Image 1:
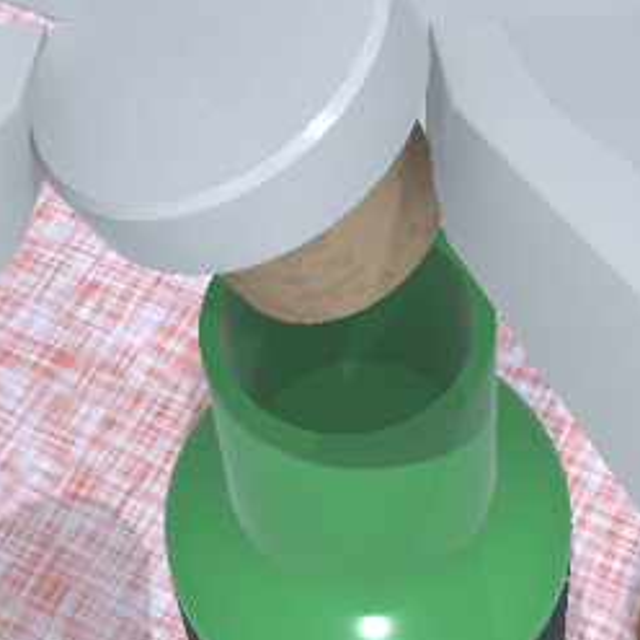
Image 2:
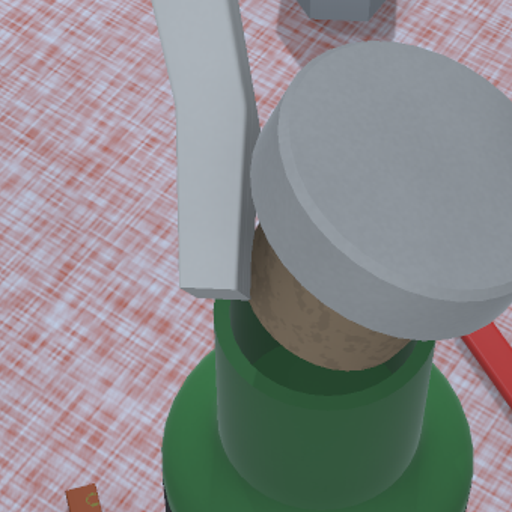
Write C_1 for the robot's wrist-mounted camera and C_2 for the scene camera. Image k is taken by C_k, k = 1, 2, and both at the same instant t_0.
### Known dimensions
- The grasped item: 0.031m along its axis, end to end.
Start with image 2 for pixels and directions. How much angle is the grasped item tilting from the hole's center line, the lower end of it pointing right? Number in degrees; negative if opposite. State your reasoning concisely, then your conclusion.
Lower end at x=330, y=287
30 mm back along its center line: x=424, y=163
If it were straight, that would be at x=338, y=149
The difference has a component of 87.3 px right
At about 8.29 px/mm, that's 87.3 / 8.29 = 10.5 mm
Its upper end leans asin(10.5 / 30) = 20° that way, so its lower end points left
Final answer: -20
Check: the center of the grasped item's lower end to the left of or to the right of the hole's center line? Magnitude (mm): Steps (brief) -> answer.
Lower end at x=330, y=287, hole at x=325, y=310
Gap along the axis ≈ 12.8 mm
Pushed straight in, it lands at x=326, y=337
Its miss has a component of 2.6 px right
Scale that way ≈ 7.04 px/mm
Offset = 2.6 / 7.04 = 0.4 mm
Final answer: 0.4 mm right
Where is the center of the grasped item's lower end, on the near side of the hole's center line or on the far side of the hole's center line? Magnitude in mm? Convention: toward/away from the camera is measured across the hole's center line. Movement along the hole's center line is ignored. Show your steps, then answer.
Image 2: lower end at x=330, y=287, hole at x=325, y=310
Image 1: lower end at x=332, y=216, hole at x=346, y=320
Let g be the gap along the axis, d the offset away from image 2's camera, and s the offset to the right in image 2
s ≈ 0.4 mm
In image 2 it looks 3.2 mm out along the axis: 0.54 g + 0.84 d = 3.2
In image 1 it looks 10.8 mm out along the axis: 0.56 g - 0.83 d + 0.02 s = 10.8
Solving: g = 12.8 mm, d = -4.4 mm
Final answer: 4.4 mm to the near side
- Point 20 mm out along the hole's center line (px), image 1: x=334, y=207
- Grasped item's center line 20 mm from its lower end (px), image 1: x=248, y=106
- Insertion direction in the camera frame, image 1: [0.09, 0.69, 0.72]
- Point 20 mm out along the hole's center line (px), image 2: x=330, y=229
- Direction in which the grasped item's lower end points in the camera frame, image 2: [-0.36, 0.56, 0.74]
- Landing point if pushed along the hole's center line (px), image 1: x=340, y=286
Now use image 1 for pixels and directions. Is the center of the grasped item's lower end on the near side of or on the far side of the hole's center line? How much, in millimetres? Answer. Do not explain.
4.4 mm to the far side
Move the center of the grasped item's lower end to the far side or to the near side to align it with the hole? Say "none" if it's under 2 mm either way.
Near side
